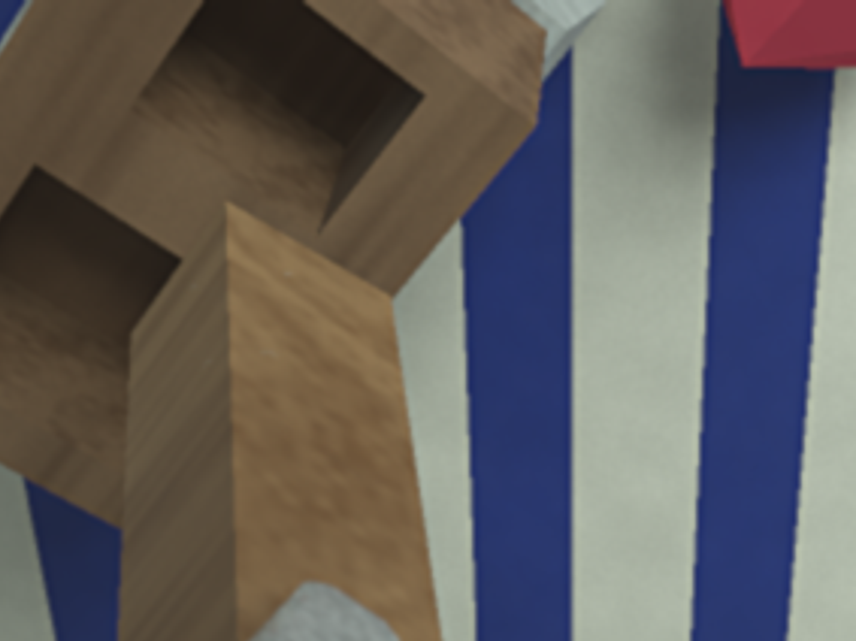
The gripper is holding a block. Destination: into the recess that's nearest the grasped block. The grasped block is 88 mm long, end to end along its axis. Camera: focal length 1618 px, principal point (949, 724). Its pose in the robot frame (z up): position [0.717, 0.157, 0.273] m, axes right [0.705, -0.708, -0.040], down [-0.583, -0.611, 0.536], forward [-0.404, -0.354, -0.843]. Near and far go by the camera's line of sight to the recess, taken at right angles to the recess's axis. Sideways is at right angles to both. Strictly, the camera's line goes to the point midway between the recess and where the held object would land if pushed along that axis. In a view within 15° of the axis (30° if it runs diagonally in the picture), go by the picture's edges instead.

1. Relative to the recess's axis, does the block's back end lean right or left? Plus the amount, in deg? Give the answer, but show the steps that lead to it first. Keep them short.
Tip at (263, 312)
30 mm back along its center line: (272, 481)
If it were straight, that would be at (207, 468)
The difference has a component of 65.0 px right
At about 11.71 px/mm, that's 65.0 / 11.71 = 5.6 mm
Its back end leans asin(5.6 / 30) = 11° that way, so its tip points left
Final answer: Right, 11°

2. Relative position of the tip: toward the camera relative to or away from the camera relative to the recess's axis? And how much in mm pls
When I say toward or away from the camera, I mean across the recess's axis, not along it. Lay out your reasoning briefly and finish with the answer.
Tip at (263, 312), recess at (279, 102)
Gap along the axis ≈ 44.8 mm
Pushed straight in, it lands at (324, 141)
Its miss has a component of 15.8 px away from the camera
Scale that way ≈ 7.33 px/mm
Offset = 15.8 / 7.33 = 2.2 mm
Final answer: Away, 2.2 mm

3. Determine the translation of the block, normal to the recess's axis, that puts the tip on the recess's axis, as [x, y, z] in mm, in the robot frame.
[0.8, 6.4, 1.6]

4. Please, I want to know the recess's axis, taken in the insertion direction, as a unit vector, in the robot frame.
[0.00, 0.25, -0.97]

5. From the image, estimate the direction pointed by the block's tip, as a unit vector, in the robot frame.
[-0.07, 0.41, -0.91]

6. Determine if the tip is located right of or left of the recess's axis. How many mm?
Right, 6.3 mm

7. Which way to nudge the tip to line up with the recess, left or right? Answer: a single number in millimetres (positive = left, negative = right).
6.3

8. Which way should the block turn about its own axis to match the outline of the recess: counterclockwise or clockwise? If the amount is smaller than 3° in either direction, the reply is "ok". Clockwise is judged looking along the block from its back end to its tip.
ok
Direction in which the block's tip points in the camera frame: [-0.30, -0.70, 0.65]
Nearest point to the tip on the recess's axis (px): (208, 269)
